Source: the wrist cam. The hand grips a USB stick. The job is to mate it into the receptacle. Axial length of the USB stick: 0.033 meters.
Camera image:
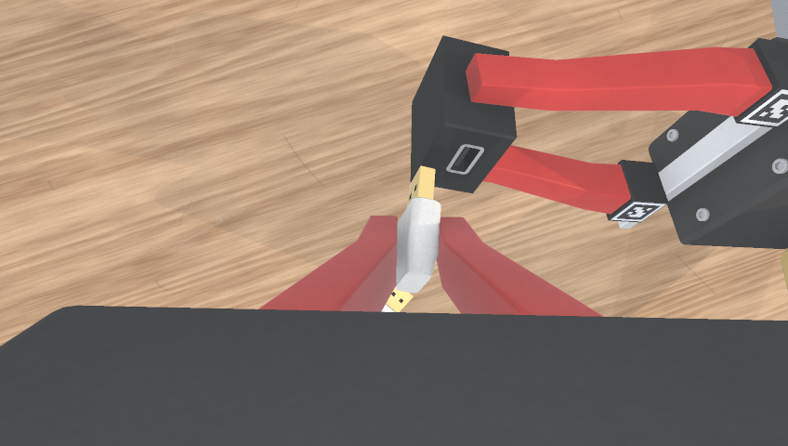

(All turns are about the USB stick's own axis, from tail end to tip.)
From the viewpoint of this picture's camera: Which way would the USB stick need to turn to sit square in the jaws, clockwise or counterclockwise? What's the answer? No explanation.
Counterclockwise

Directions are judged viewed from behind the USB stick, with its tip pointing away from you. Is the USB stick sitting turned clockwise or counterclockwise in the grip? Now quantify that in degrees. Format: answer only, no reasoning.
Clockwise, 14°

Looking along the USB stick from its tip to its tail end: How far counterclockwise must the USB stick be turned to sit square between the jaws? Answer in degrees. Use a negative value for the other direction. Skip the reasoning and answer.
-14

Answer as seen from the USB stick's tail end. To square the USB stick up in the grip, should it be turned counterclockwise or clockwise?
Counterclockwise
